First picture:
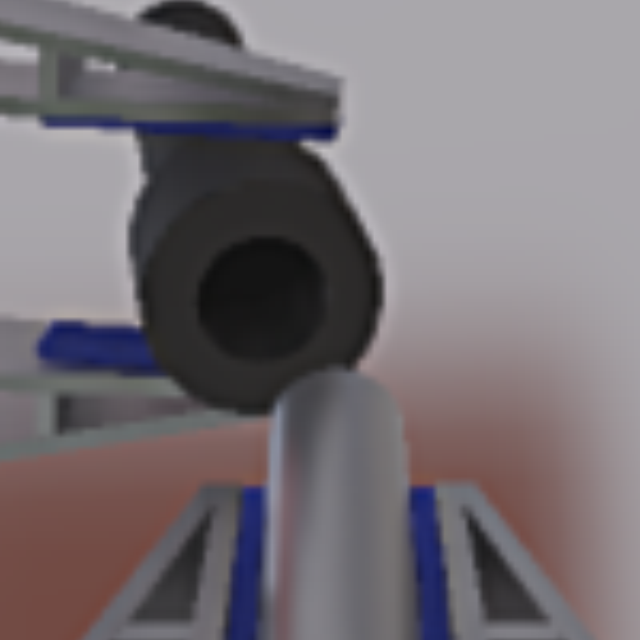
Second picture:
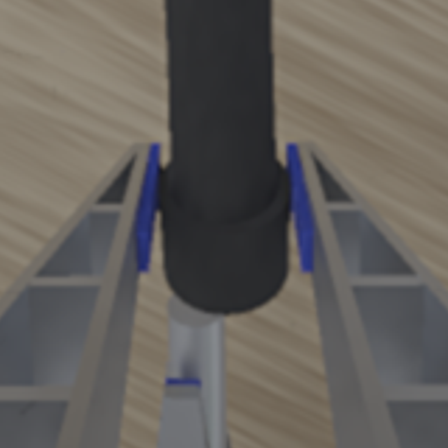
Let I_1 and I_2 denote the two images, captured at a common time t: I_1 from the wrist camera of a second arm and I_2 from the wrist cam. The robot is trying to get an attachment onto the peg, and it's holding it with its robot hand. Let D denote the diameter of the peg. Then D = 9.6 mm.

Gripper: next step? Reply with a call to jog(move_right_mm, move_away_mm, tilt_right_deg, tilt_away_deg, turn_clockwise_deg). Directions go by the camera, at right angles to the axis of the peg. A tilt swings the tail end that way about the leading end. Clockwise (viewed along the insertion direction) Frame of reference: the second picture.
jog(-4.8, 6.0, 1, 9, 0)
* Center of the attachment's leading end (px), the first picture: (263, 299)
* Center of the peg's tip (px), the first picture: (337, 431)
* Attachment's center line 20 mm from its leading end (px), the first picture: (235, 221)
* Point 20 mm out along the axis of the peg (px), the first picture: (335, 327)
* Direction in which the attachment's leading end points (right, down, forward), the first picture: [0.16, 0.16, -0.97]
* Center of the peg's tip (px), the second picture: (196, 305)
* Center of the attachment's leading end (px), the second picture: (226, 263)
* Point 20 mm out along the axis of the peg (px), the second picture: (194, 199)
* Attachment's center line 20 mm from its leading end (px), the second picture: (223, 160)
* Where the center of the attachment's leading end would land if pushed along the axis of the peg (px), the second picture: (226, 332)
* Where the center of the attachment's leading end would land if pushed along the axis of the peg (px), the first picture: (257, 364)
